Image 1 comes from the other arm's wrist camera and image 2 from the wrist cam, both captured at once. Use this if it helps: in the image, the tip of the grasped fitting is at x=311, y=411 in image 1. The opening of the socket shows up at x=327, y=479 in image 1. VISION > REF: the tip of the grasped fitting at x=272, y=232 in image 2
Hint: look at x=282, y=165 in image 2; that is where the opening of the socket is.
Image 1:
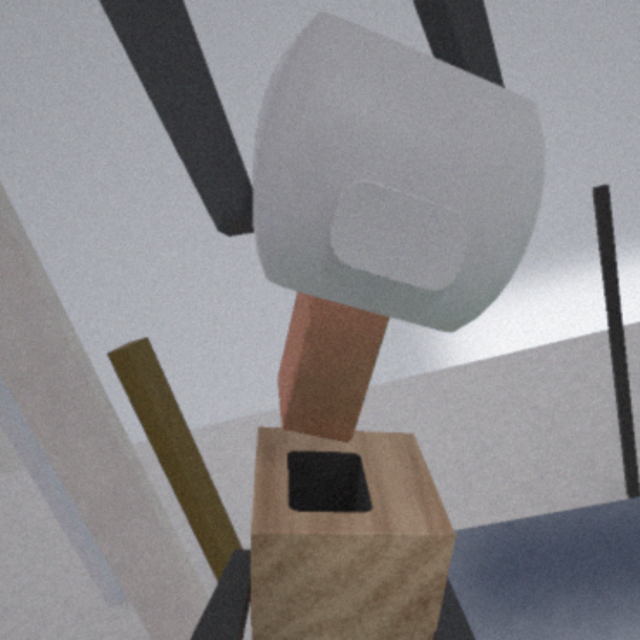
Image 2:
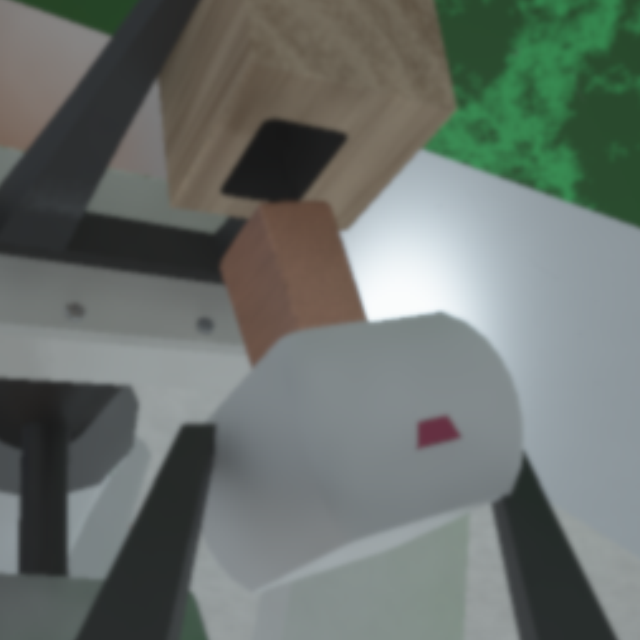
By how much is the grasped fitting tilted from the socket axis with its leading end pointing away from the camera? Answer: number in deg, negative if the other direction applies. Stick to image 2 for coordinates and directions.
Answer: -5
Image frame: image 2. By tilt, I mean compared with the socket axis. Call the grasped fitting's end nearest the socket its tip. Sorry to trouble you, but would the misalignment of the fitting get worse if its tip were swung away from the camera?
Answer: No
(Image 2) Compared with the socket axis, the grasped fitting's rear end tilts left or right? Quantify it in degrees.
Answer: right, 10°
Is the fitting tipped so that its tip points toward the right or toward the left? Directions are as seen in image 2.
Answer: Its tip points toward the left.
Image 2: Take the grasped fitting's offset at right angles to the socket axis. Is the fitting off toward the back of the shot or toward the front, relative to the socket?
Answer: Toward the front
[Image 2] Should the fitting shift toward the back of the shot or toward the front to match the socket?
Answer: Toward the back
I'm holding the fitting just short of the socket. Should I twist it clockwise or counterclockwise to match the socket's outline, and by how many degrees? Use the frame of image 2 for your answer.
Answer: Clockwise, 2 degrees.
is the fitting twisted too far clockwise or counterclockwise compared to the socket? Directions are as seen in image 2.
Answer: counterclockwise
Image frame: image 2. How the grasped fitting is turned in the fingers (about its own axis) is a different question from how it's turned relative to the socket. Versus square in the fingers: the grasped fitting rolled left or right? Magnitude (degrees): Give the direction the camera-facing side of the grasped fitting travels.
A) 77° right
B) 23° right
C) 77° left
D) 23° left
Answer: B
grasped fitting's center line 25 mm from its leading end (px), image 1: x=344, y=286
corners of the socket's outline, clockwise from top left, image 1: x=287, y=449, x=360, y=452, x=374, y=513, x=288, y=511
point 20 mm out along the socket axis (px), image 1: x=333, y=390
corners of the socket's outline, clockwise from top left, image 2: x=265, y=115, x=352, y=133, x=296, y=206, x=216, y=194
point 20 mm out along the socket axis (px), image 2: x=295, y=260
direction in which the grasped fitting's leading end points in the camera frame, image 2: [-0.33, -0.92, 0.20]
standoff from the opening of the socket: 15.1 mm
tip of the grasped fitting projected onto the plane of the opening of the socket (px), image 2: x=262, y=160
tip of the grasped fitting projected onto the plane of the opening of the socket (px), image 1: x=308, y=477
